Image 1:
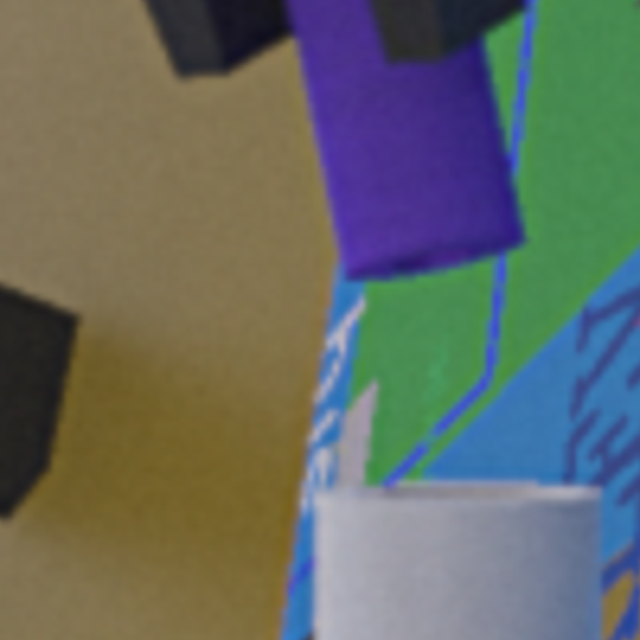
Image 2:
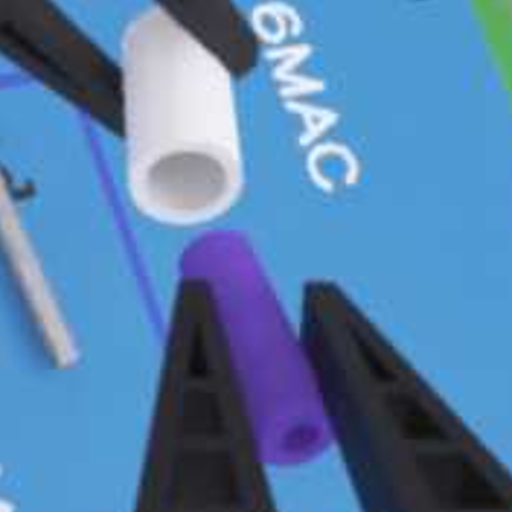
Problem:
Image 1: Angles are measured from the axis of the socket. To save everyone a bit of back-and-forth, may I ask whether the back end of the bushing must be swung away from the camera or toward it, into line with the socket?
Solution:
Toward
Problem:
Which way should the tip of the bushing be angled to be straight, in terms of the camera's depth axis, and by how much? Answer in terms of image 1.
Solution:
Away from the camera, 8°
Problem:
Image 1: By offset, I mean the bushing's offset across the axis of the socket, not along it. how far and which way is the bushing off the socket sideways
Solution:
1 mm left
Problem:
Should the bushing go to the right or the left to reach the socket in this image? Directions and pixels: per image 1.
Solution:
The right
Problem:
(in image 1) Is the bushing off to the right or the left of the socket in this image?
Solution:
The left
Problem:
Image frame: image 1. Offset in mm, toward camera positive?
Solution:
-3 mm
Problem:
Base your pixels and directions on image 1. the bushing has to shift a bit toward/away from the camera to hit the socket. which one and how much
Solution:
toward, 3 mm
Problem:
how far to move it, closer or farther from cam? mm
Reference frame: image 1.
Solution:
closer, 3 mm
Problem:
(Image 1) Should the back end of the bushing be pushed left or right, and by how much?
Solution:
Right, 11°
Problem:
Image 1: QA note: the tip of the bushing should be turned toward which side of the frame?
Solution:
Left
